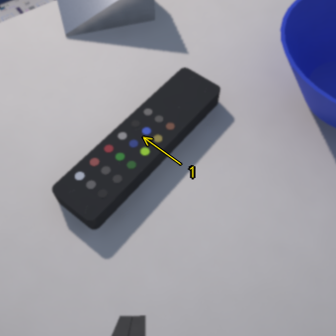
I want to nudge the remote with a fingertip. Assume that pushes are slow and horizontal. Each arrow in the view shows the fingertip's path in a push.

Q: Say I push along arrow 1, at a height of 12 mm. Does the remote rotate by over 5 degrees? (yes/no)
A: no
